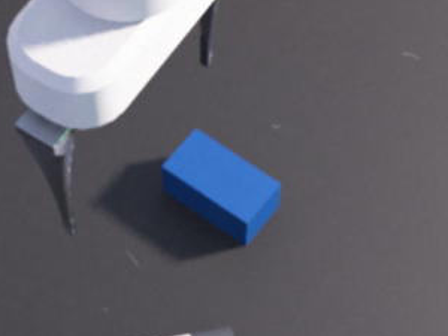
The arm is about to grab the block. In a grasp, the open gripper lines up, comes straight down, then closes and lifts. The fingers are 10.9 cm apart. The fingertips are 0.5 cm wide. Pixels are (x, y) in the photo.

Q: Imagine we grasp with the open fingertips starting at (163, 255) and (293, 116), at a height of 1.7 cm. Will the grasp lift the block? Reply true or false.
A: true
